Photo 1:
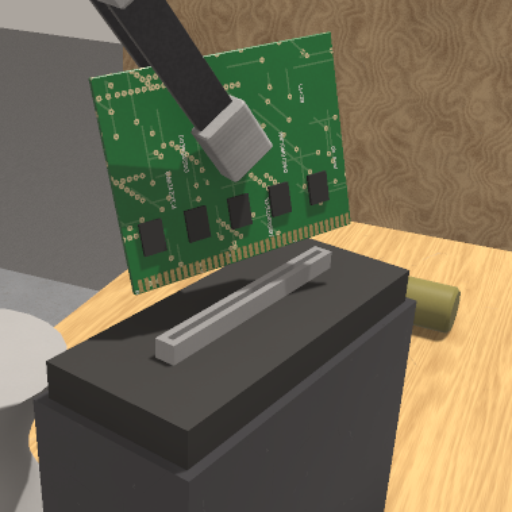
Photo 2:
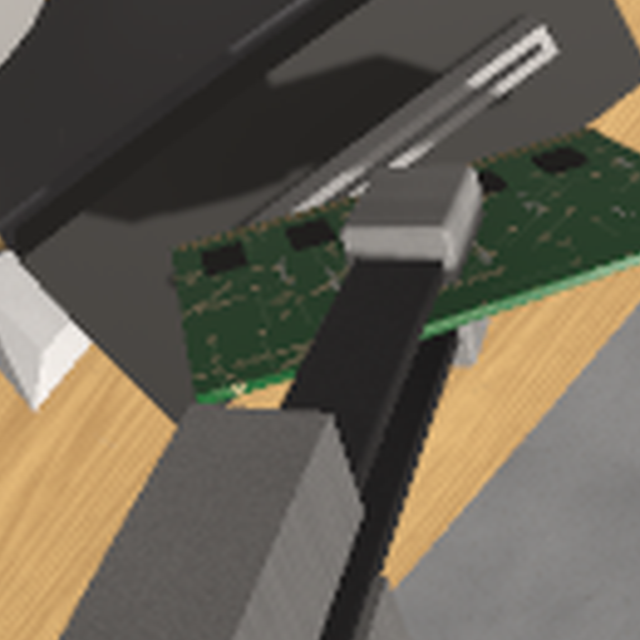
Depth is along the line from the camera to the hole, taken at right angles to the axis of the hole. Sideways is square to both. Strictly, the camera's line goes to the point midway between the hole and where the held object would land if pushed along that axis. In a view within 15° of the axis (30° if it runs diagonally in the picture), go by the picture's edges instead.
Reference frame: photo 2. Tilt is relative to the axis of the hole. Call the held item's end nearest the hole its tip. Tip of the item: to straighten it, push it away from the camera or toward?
Toward
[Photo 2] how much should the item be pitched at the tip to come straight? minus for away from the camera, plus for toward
+13.0°
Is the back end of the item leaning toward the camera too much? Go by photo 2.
Yes
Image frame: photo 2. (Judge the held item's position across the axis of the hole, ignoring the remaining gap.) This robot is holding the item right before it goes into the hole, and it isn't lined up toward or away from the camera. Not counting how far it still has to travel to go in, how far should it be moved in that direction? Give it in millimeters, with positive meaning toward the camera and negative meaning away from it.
-1.7 mm
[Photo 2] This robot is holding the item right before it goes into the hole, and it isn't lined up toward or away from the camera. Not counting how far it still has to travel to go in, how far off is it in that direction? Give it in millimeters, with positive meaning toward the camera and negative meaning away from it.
+1.7 mm
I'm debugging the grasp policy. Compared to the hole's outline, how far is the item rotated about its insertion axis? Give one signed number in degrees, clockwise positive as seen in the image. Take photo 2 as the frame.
21.3°
